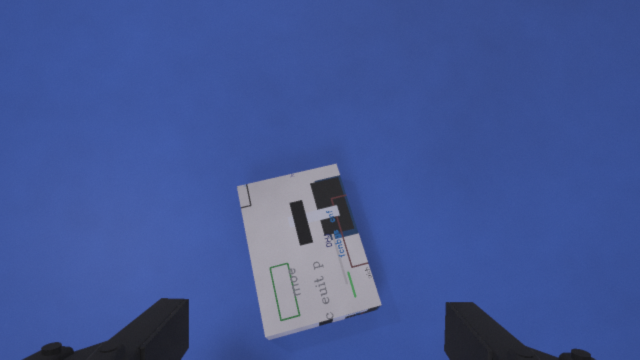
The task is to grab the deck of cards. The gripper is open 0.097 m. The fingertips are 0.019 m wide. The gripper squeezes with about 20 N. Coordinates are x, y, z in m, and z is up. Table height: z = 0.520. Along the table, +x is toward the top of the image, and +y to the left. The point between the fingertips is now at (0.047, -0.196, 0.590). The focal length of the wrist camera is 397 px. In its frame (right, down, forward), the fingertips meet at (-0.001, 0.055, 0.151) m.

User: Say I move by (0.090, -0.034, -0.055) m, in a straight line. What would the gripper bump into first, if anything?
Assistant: The deck of cards
